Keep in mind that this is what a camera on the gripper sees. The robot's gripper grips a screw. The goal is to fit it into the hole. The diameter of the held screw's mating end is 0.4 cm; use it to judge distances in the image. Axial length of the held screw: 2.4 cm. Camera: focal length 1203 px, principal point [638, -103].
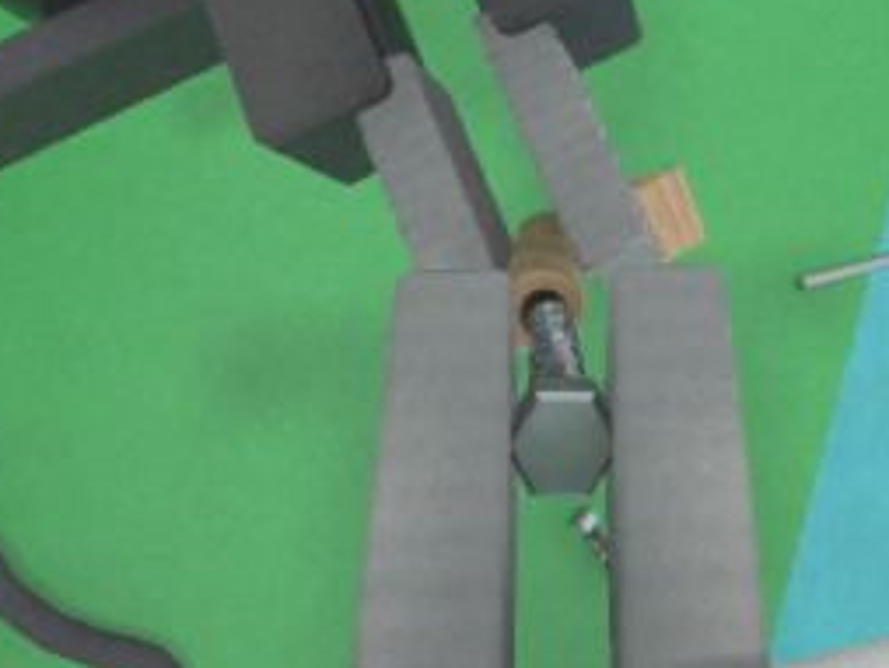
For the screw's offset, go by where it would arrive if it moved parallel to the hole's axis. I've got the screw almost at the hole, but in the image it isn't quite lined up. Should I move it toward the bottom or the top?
bottom
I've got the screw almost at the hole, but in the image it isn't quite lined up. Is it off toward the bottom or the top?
top
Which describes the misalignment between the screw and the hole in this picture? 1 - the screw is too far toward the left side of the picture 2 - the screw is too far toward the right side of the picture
2
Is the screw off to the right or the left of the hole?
It's off to the right.
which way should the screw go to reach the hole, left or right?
left
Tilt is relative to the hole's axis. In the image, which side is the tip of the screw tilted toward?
Left
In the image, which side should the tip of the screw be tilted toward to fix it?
Right
